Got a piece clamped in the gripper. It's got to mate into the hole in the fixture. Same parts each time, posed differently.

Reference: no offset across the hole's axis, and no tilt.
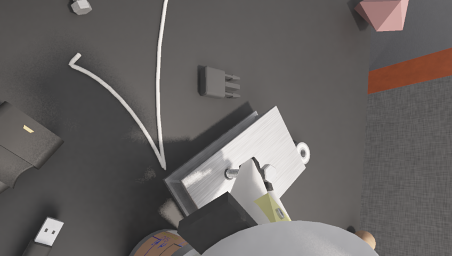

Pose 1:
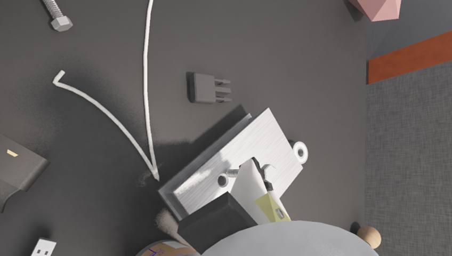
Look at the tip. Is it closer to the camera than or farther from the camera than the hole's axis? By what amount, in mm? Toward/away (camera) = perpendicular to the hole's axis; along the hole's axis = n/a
Farther, 4.4 mm
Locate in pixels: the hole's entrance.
(223, 180)

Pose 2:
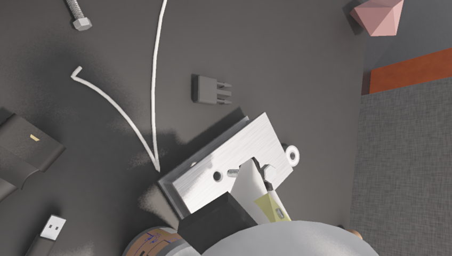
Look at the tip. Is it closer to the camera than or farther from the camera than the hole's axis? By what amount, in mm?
Closer, 2.6 mm
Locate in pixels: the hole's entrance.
(218, 176)
